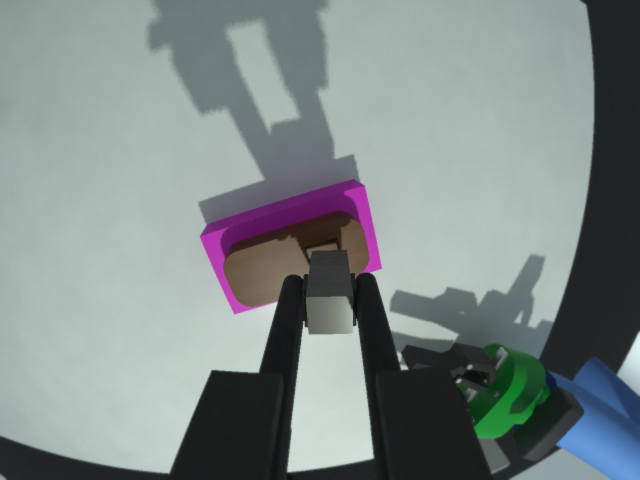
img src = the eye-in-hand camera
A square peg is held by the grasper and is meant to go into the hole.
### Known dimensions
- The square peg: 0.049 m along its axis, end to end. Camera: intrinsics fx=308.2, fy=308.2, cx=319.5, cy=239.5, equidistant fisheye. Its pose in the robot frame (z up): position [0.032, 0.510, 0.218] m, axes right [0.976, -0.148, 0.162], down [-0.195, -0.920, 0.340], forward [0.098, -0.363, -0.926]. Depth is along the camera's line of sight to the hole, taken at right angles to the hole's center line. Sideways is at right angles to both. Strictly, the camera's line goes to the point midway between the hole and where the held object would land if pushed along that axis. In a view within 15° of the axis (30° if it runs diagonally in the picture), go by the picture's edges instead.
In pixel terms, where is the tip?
(329, 266)
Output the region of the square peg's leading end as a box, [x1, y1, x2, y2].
[311, 249, 347, 281]
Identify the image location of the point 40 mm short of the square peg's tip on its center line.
(330, 304)
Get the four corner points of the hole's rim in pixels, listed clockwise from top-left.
(304, 247), (336, 237), (344, 266), (313, 276)
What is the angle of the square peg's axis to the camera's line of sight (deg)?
25.3°
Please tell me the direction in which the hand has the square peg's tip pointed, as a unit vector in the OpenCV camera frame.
[0.03, -0.35, 0.94]
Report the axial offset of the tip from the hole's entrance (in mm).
10.2 mm
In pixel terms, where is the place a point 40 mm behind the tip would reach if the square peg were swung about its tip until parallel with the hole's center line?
(346, 303)
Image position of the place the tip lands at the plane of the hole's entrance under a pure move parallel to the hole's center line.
(326, 258)
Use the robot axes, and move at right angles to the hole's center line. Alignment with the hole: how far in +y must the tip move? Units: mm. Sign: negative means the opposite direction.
+1.3
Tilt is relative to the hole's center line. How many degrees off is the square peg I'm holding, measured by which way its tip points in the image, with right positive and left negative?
10.0°
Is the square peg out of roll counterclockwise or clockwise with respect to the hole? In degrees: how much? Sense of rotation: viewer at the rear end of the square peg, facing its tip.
clockwise, 12.5°
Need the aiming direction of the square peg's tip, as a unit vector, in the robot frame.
[0.19, -0.02, -0.98]
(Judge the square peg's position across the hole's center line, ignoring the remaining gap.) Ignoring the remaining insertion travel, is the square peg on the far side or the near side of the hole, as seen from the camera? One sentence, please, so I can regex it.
It is on the far side.
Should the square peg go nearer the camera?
Yes
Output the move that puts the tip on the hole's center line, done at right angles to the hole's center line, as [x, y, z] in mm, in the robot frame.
[-0.8, 1.3, 0.0]
